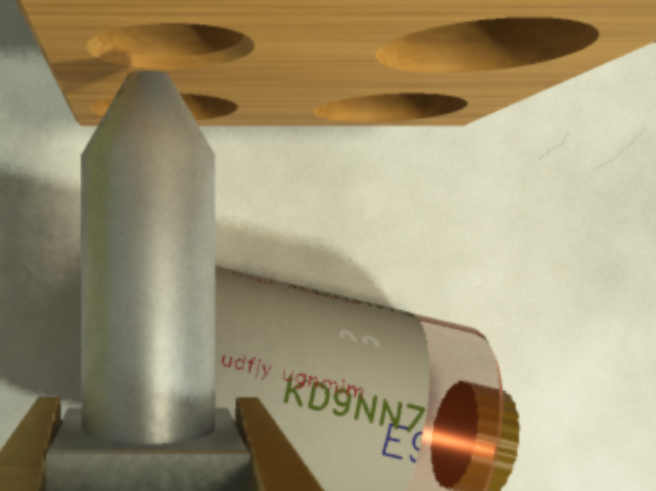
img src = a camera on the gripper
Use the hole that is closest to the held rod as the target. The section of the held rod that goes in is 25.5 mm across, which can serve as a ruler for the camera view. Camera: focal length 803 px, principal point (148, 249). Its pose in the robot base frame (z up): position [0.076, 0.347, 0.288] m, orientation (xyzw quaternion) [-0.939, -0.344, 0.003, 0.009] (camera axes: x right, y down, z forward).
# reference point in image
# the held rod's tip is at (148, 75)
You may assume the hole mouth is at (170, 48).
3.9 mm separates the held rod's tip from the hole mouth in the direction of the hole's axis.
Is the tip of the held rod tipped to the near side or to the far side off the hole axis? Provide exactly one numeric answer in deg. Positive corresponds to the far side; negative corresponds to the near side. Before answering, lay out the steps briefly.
If it were straight, the held rod would be seen about 77° from end-on
It's seen about 79° from end-on
Its tail end leans 79 - 77 = 2° to the far side, so its tip points to the near side
Final answer: -2
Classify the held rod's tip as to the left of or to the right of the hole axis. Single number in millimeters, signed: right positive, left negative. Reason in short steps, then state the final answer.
Tip at (148, 75), hole at (170, 48)
Gap along the axis ≈ 3.9 mm
Pushed straight in, it lands at (148, 54)
Its miss has a component of 22.2 px left
Scale that way ≈ 5.35 px/mm
Offset = 22.2 / 5.35 = 4.1 mm
Final answer: -4.1
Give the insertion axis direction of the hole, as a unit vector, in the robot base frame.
[-0.65, 0.76, 0.00]
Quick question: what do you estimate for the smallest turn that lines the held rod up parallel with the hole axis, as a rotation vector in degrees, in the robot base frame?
[-2, -1, 0]
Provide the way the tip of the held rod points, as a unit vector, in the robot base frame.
[-0.65, 0.76, 0.04]
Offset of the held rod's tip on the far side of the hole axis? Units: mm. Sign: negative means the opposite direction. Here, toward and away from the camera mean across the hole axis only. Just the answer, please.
4.3
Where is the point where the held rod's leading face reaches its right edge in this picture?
(168, 75)
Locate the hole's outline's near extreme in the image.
(171, 26)
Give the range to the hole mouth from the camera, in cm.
15.3 cm
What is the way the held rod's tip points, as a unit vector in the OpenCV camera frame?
[0.00, -1.00, -0.02]
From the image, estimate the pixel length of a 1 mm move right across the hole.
5.4
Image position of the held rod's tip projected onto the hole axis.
(170, 69)
